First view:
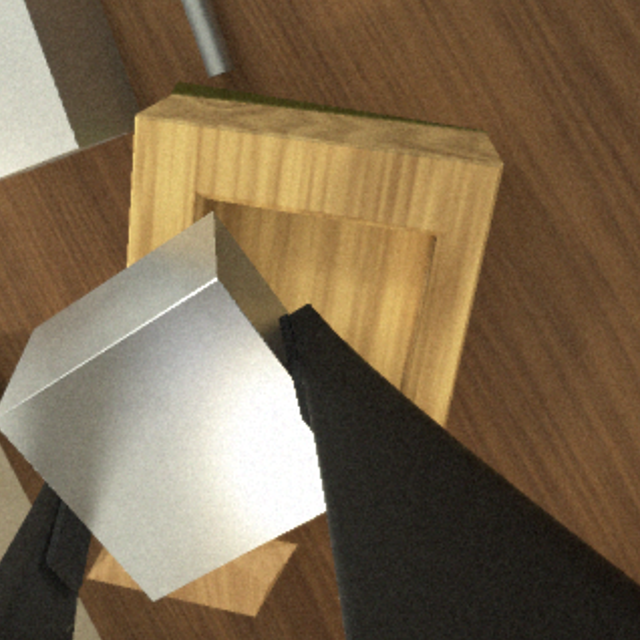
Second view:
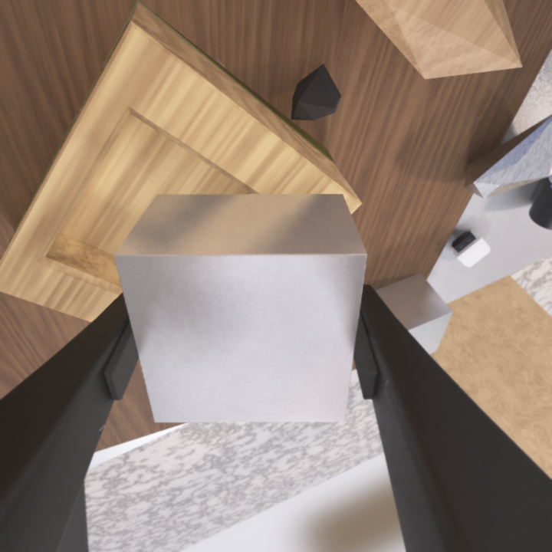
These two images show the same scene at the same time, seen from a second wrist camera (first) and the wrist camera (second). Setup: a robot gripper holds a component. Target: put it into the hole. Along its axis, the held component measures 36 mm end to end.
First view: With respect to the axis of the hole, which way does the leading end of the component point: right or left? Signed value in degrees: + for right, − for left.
-14

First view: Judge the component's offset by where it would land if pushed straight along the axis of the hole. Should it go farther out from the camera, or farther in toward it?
Farther in toward the camera, 15 mm.

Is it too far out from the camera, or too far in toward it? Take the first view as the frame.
Too far out from the camera, 15 mm.

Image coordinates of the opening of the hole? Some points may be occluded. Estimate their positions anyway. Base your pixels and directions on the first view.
x=300, y=322

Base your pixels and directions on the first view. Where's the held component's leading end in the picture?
x=186, y=354

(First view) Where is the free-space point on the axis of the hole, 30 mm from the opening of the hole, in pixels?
x=282, y=390

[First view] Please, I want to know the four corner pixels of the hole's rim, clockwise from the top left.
x=202, y=200, x=437, y=239, x=397, y=443, x=186, y=391

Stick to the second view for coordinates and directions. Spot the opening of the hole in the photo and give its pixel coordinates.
x=168, y=238

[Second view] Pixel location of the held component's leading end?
x=253, y=273

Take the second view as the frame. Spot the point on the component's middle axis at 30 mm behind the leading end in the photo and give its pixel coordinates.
x=247, y=334

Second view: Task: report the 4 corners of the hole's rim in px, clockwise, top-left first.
x=130, y=117, x=285, y=217, x=193, y=319, x=43, y=260

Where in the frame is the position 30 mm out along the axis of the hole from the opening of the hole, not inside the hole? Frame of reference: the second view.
x=168, y=305

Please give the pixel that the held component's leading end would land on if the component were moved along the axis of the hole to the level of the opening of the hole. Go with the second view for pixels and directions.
x=248, y=253

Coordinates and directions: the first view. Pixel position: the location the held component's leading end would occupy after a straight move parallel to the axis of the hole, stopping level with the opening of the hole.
x=197, y=333
